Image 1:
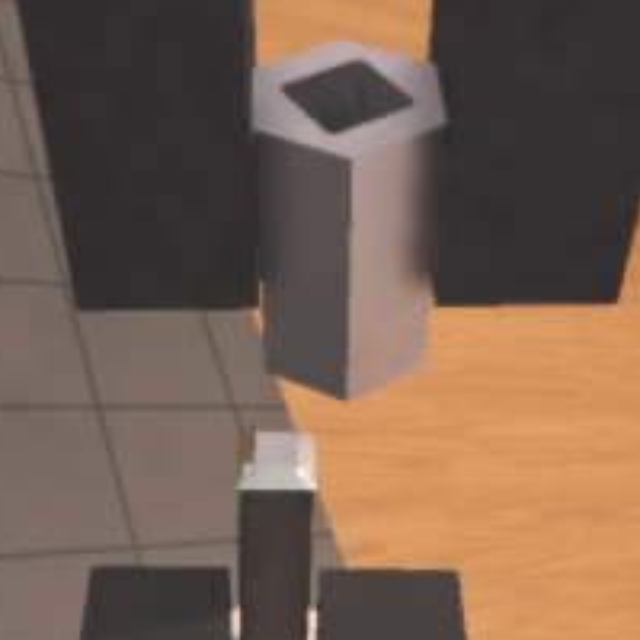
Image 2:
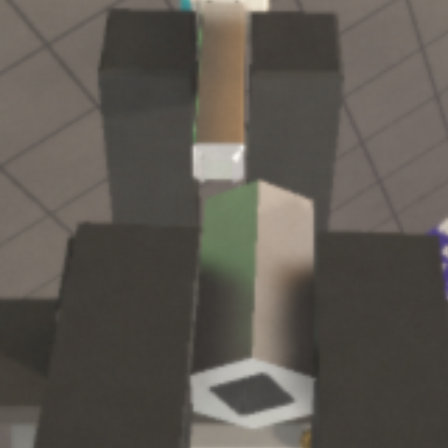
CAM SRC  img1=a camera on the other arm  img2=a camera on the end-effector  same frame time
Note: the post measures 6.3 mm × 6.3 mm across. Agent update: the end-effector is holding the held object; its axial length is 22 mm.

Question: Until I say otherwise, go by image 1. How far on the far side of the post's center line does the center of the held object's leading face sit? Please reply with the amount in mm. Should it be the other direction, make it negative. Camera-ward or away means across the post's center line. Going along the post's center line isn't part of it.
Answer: +3
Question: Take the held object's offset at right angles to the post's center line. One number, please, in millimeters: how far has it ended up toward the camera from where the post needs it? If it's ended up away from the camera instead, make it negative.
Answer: -3 mm
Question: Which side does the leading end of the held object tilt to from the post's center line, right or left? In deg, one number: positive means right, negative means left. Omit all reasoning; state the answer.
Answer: +1.9
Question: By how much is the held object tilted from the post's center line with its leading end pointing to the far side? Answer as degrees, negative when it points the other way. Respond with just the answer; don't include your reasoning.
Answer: +2.0
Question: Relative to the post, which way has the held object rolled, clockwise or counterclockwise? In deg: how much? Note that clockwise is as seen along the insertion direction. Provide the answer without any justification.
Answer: 31.2° counterclockwise
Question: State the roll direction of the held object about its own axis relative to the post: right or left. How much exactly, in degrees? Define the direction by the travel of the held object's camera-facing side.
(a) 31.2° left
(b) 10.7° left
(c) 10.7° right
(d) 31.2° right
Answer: d
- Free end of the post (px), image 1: (276, 448)
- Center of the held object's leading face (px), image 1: (342, 339)
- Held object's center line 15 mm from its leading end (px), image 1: (344, 184)
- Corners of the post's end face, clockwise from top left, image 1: (245, 425), (307, 426), (308, 472), (243, 472)
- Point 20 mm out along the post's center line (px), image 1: (279, 256)
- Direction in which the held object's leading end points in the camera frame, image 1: [0.02, 0.71, 0.70]
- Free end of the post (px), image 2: (218, 170)
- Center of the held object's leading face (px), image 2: (259, 217)
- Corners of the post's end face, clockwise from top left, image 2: (197, 156), (239, 156), (238, 184), (197, 184)
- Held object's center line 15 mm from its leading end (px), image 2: (254, 331)
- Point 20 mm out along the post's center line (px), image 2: (213, 306)
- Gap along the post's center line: 10 mm
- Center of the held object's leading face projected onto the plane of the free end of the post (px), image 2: (258, 155)
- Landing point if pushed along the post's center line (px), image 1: (336, 424)
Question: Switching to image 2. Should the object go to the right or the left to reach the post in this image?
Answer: The left
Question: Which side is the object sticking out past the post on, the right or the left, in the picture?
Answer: right
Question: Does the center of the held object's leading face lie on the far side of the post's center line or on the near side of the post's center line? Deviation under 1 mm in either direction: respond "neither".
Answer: Near side
